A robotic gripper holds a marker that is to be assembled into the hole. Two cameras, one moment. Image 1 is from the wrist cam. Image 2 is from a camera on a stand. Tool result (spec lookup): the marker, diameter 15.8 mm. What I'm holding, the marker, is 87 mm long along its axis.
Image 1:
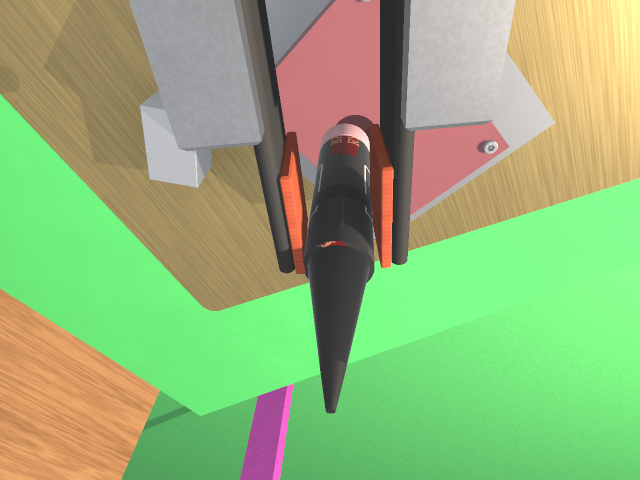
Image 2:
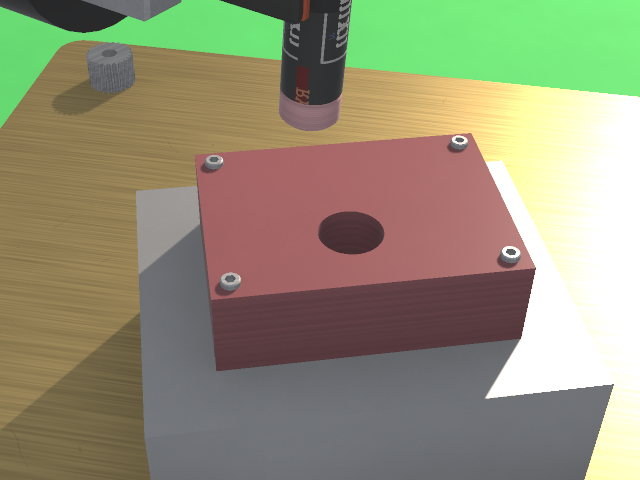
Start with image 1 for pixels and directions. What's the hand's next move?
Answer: Tilt the marker's tail end 4° to the near side, pivoting on its leading end. Shift the marker 3 mm right and 12 mm to the far side. Then push it straight in.
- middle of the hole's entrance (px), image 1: (354, 136)
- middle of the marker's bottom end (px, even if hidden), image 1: (345, 145)
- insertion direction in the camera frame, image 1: [0.08, -0.61, 0.79]
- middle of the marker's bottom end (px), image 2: (309, 115)
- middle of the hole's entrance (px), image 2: (350, 232)
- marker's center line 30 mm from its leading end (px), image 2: (317, 12)
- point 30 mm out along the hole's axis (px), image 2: (355, 143)
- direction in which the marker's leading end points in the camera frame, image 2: [-0.07, 0.73, 0.68]
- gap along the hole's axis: 36 mm
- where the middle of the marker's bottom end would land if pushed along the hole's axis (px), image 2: (307, 221)
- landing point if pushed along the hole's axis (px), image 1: (347, 107)
